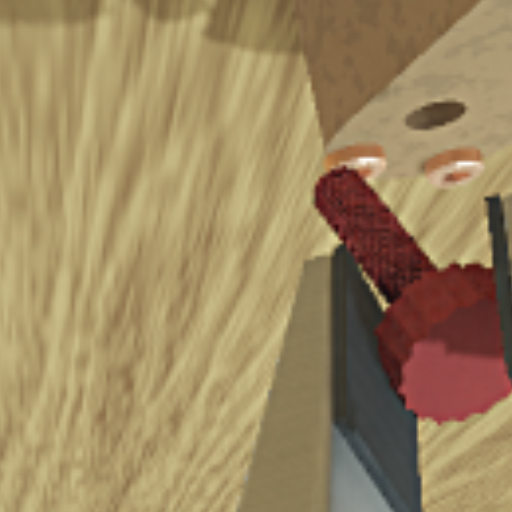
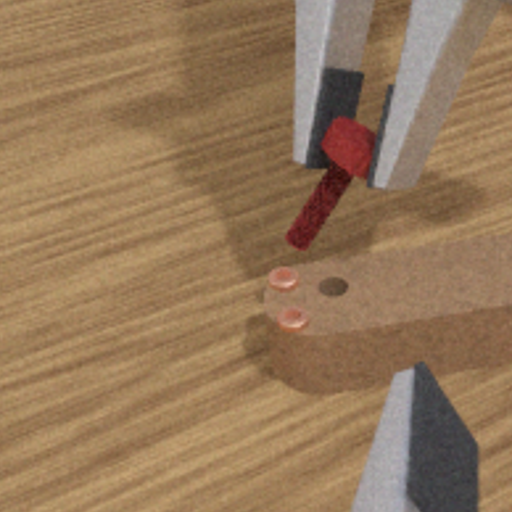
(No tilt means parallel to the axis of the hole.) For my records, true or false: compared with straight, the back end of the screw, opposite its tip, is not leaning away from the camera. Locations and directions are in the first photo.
True
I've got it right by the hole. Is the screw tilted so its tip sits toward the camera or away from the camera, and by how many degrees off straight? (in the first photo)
Tip away from the camera, 29.7°
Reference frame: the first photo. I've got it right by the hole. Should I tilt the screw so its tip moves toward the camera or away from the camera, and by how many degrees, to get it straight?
Tip toward the camera, 29.7°
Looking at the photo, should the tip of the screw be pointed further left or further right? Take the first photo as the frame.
It should be pointed further right.
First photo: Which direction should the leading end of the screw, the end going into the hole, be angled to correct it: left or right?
right
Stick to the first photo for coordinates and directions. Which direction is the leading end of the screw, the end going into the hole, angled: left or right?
left
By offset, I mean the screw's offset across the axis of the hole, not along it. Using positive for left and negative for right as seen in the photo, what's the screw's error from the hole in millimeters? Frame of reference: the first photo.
+11.7 mm
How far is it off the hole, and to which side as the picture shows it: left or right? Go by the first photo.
11.7 mm to the left
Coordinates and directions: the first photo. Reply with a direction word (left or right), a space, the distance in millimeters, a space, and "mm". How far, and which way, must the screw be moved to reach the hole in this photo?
right 11.7 mm
